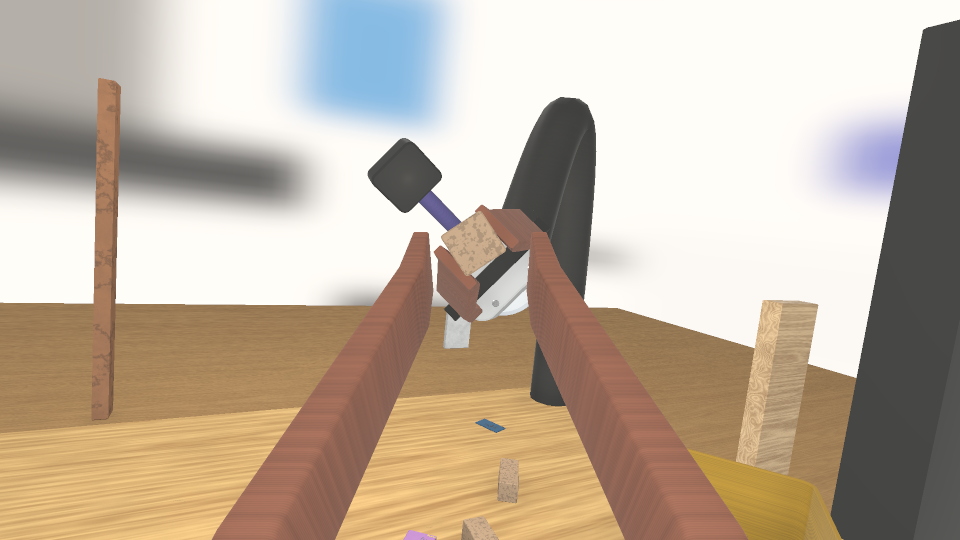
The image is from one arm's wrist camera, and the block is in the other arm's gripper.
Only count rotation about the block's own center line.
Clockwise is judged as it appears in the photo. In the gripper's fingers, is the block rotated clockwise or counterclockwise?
Clockwise

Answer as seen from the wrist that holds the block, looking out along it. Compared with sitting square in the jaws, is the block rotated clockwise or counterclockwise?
Counterclockwise

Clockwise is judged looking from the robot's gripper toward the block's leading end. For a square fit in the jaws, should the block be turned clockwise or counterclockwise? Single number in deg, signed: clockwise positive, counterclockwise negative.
11

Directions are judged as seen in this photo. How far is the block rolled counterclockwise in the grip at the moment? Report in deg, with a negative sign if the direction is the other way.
-11
